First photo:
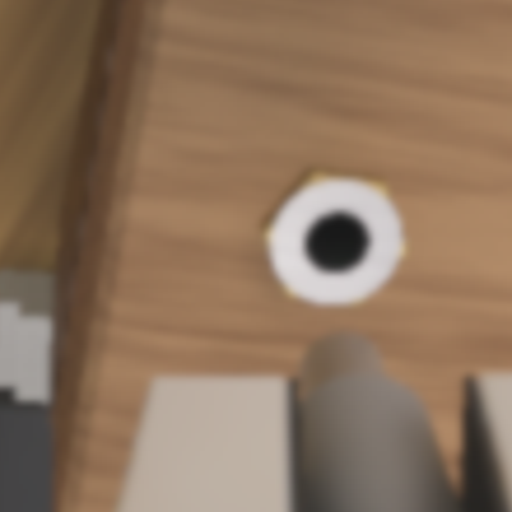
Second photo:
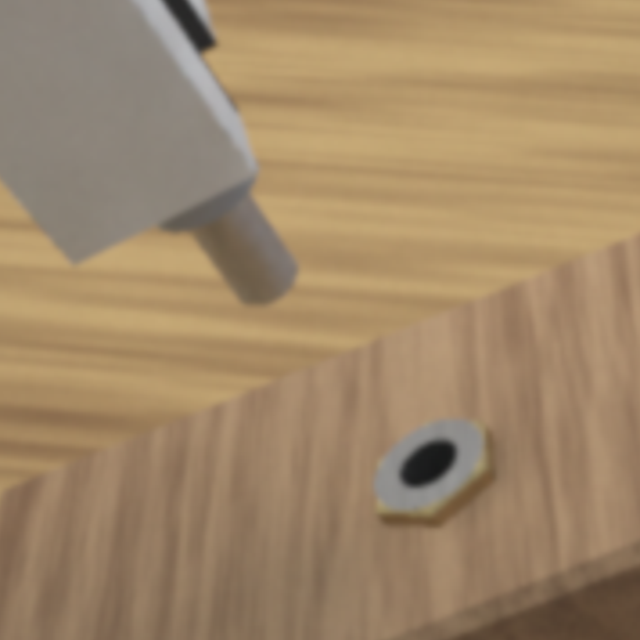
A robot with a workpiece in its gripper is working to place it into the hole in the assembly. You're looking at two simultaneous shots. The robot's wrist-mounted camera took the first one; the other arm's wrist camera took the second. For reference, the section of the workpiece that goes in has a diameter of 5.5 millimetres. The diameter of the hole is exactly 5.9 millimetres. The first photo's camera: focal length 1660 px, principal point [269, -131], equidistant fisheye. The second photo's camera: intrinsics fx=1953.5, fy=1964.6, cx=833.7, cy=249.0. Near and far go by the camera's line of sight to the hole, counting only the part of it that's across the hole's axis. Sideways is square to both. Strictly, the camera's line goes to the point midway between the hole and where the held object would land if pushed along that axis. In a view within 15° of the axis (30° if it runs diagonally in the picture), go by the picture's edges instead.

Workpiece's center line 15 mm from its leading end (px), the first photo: [366, 470]
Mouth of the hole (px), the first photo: [337, 242]
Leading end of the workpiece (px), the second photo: [272, 287]
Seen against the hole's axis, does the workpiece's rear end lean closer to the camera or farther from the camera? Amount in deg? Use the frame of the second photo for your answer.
Closer, 3.2°
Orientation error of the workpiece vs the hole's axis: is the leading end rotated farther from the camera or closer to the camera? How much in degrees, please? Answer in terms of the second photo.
Farther, 3.2°
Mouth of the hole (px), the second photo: [428, 463]
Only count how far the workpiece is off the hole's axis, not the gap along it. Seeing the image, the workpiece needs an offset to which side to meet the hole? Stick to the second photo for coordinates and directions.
The right
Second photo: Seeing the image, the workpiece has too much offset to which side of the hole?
The left
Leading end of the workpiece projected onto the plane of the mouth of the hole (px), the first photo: [286, 228]
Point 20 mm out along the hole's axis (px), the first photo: [381, 339]
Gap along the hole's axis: 26.8 mm
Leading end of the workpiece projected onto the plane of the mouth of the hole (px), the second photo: [422, 499]
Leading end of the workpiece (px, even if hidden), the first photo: [339, 363]
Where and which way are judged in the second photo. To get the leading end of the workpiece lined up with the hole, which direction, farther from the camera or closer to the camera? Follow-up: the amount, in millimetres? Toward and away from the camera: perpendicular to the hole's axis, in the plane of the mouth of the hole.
Farther, 3.9 mm
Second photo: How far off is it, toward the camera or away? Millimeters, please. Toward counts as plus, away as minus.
+3.9 mm
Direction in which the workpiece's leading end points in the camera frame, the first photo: [-0.07, -0.15, 0.99]
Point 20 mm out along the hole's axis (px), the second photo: [322, 310]
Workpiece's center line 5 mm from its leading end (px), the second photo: [242, 244]
